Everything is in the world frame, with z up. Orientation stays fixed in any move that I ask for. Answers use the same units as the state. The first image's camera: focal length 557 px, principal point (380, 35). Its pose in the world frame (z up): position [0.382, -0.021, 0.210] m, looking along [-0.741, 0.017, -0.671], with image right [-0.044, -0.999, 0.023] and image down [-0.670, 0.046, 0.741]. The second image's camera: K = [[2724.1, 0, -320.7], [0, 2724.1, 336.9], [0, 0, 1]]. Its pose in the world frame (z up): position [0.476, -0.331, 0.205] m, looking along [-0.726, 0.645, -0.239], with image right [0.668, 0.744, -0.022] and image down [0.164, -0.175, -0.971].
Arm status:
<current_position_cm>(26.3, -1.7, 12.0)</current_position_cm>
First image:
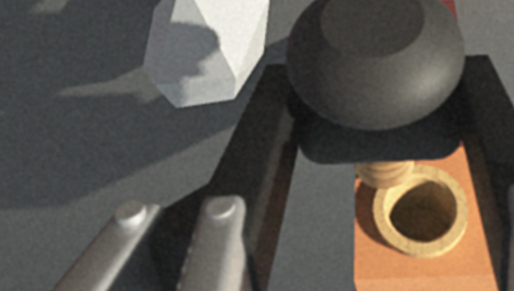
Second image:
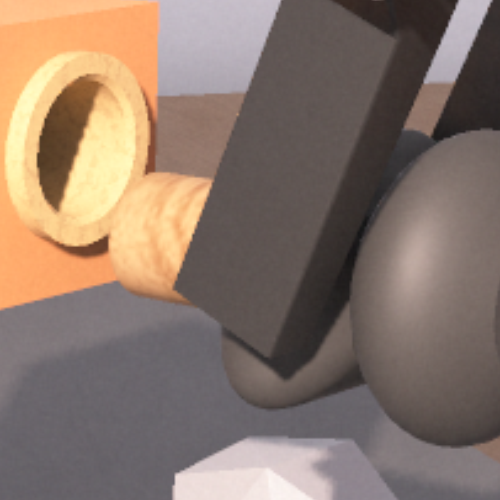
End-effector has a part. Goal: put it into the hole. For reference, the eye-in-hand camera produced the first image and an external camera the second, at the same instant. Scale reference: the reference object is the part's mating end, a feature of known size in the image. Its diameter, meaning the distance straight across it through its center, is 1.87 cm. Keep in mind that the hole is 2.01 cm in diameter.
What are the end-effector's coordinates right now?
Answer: (26.3, -1.7, 12.0)
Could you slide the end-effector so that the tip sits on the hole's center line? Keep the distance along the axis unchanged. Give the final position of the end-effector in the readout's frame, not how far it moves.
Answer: (26.3, -2.7, 13.4)
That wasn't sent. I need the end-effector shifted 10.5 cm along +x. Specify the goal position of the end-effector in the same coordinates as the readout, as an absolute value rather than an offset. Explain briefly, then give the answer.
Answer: Now at (26.3, -1.7, 12.0)
Move by (10.5, 0.0, 0.0)
x: 26.3 + 10.5 = 36.8
y: -1.7 + 0.0 = -1.7
z: 12.0 + 0.0 = 12.0
Answer: (36.8, -1.7, 12.0)
